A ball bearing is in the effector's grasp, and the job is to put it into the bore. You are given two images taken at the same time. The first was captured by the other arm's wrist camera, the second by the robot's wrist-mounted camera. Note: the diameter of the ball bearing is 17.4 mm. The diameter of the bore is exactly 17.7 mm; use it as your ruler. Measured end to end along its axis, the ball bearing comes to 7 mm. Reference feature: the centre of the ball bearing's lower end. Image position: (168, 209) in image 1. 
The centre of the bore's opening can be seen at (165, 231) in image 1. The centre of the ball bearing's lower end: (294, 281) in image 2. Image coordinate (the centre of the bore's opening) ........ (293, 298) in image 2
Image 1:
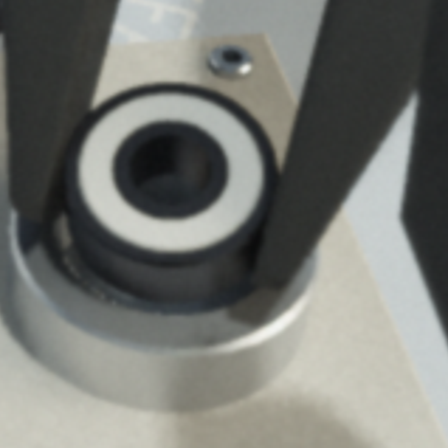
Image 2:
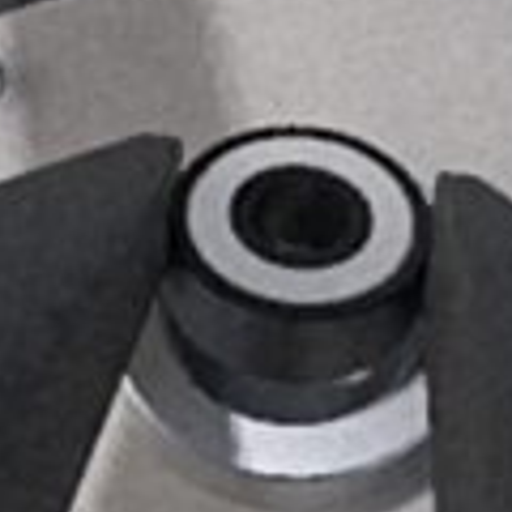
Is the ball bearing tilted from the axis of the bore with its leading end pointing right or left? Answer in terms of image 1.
right
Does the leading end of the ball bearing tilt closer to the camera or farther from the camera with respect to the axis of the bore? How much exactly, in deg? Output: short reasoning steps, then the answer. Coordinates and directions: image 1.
If it were straight, the ball bearing would be seen about 45° from end-on
It's seen about 29° from end-on
Its tail end leans 45 - 29 = 16° closer to the camera, so its leading end points farther from the camera
So: 16° farther
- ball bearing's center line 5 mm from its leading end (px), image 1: (169, 179)
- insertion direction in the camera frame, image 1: [-0.03, 0.77, 0.64]
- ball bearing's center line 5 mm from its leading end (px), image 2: (299, 231)
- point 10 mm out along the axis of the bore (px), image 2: (298, 235)
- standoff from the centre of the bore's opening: 2.8 mm
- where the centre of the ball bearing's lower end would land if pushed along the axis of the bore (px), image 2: (293, 298)
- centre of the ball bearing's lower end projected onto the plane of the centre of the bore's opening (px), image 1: (165, 232)
